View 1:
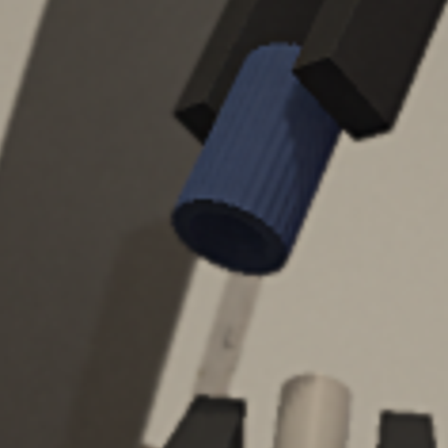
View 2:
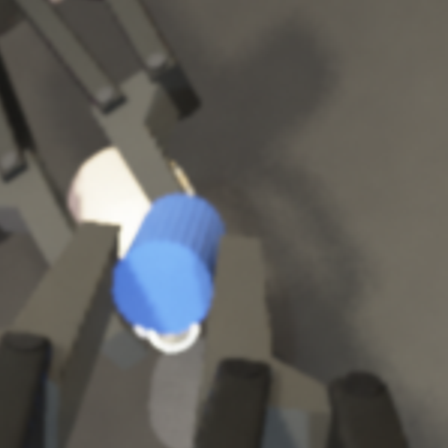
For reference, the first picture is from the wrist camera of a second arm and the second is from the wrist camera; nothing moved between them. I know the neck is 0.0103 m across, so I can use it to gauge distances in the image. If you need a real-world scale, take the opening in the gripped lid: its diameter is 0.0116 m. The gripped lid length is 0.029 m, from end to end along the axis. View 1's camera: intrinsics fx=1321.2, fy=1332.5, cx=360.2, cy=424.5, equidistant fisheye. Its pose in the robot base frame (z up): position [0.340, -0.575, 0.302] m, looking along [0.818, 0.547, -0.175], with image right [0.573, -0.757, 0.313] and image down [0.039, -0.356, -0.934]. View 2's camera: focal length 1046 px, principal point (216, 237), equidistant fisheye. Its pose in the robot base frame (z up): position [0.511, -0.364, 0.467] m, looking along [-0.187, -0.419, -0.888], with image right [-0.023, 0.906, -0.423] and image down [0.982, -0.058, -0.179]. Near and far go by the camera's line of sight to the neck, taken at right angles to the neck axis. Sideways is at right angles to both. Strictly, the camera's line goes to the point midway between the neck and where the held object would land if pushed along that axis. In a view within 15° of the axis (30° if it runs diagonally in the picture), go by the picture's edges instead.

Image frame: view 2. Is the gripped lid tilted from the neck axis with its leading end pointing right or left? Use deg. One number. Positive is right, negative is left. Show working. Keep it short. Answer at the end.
Leading end at (181, 236)
20 mm back along its center line: (168, 271)
If it were straight, that would be at (197, 268)
The difference has a component of 27.8 px left
At about 5.67 px/mm, that's 27.8 / 5.67 = 4.9 mm
Its tail end leans asin(4.9 / 20) = 14° that way, so its leading end points right
So: +14
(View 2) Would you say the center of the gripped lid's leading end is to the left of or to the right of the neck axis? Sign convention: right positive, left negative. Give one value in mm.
+8.7
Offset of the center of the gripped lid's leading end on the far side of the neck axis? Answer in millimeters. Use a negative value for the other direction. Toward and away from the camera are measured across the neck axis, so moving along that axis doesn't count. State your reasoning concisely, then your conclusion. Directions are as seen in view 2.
View 2: leading end at (181, 236), neck at (173, 328)
View 1: leading end at (229, 239), neck at (316, 393)
Let g be the gap along the axis, d the offset away from view 2's camera, and s the offset to the right in view 2
s ≈ 8.7 mm
In view 2 it looks -16.3 mm out along the axis: 0.39 g + 0.92 d - 0.05 s = -16.3
In view 1 it looks 19.2 mm out along the axis: 0.83 g - 0.54 d - 0.15 s = 19.2
Solving: g = 10.6 mm, d = -21.7 mm
So: -21.7
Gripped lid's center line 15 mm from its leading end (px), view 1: (267, 154)
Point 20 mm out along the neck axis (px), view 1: (329, 283)
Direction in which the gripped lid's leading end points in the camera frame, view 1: [-0.31, 0.85, -0.42]
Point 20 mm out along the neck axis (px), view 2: (187, 366)
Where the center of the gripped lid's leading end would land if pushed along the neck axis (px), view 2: (174, 221)
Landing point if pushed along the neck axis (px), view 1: (217, 300)
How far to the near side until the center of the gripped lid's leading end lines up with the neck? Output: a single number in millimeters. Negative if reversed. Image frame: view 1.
-18.0
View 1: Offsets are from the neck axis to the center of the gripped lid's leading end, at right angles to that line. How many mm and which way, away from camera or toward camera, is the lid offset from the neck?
18.0 mm toward the camera.
